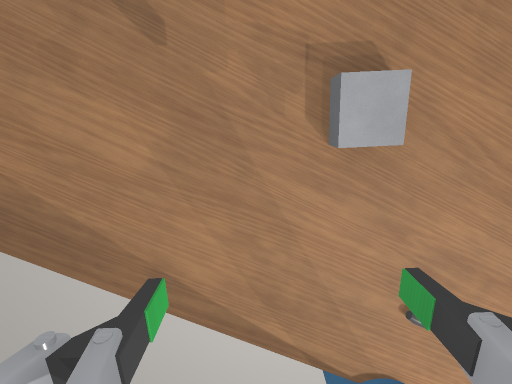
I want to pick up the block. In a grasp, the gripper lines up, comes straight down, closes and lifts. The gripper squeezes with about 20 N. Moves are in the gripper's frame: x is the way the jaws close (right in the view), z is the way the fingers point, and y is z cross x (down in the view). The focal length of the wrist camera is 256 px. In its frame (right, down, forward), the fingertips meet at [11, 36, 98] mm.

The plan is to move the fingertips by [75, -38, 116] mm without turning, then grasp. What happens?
It's held firmly, and lifts cleanly.

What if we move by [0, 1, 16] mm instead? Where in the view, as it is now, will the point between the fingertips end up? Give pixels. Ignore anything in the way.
[279, 267]

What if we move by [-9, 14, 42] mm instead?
[258, 260]

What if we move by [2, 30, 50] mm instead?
[277, 277]

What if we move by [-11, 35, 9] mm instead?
[256, 340]

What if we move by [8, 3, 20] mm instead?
[296, 265]

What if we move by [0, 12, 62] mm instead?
[271, 240]

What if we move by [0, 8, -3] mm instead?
[285, 310]

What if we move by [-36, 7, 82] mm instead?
[217, 222]
